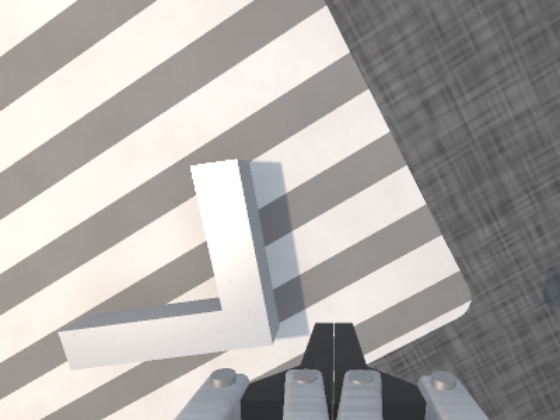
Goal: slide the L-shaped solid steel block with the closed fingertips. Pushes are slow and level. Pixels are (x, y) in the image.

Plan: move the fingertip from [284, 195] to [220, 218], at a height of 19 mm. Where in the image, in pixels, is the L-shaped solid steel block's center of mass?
[198, 293]

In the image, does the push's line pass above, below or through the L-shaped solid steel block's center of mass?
Above it

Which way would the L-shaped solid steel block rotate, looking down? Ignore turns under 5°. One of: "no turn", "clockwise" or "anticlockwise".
anticlockwise
